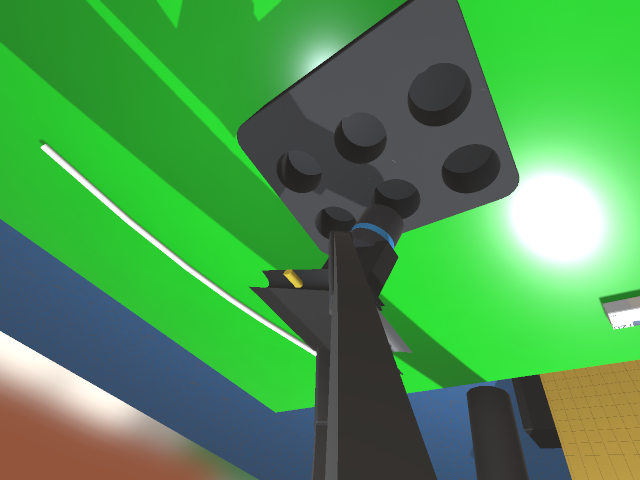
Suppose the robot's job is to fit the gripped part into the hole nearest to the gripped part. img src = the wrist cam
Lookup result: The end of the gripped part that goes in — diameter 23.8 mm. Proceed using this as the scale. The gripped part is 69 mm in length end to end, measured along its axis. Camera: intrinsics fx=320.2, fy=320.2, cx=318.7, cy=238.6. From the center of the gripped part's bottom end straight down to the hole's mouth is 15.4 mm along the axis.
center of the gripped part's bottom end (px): [383, 220]
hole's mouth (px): [395, 200]
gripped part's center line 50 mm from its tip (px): [341, 292]
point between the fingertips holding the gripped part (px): [331, 301]
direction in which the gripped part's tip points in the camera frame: [0.50, -0.70, 0.52]
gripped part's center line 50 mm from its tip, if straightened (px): [375, 288]
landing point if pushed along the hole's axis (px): [385, 205]
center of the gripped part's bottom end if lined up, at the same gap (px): [394, 215]
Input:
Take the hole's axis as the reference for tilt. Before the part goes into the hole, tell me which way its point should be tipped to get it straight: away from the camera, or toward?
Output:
Away
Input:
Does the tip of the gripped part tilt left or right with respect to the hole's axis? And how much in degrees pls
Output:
right, 18°
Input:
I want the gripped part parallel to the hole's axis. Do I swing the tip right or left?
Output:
left
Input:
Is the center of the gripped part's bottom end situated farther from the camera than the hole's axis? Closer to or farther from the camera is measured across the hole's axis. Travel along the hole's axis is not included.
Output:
yes
